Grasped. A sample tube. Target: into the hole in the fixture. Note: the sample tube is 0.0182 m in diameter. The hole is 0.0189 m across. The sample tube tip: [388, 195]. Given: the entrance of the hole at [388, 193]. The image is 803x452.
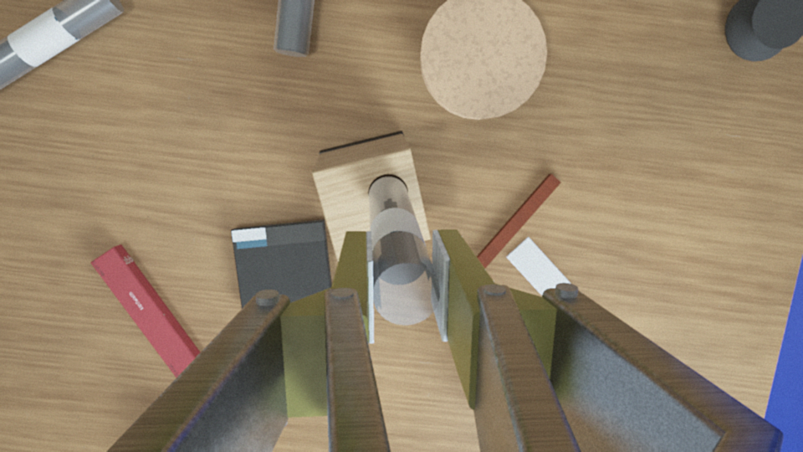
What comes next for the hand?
It's lined up and straight, so guide it straight in.
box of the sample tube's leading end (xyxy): [370, 178, 405, 212]
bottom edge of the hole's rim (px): [388, 213]
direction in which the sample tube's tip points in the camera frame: [-0.06, -0.30, 0.95]
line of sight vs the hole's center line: 14°
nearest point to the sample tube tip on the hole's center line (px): [388, 195]
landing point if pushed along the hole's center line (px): [387, 194]
